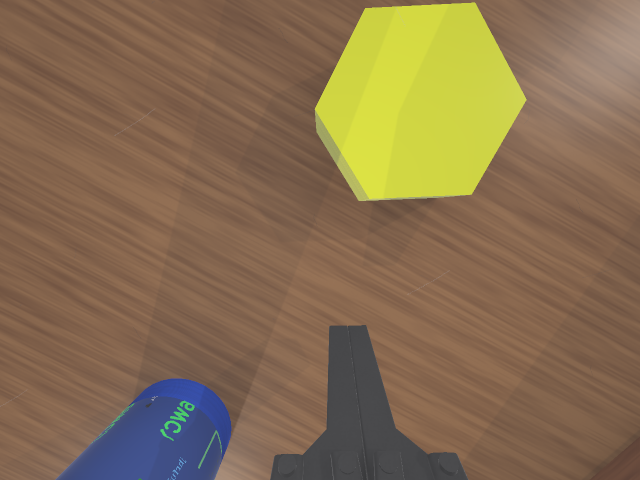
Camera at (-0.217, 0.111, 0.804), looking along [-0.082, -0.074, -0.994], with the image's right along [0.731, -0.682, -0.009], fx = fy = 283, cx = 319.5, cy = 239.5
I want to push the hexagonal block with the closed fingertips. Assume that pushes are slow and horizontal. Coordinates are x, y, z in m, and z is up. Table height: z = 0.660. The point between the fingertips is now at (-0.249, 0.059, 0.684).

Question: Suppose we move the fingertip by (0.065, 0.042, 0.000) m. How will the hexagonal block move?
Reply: It slides along with almost no turn.

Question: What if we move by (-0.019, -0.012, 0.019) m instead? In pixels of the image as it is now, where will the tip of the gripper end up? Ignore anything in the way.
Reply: (337, 418)

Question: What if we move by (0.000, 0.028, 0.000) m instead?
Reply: (304, 298)
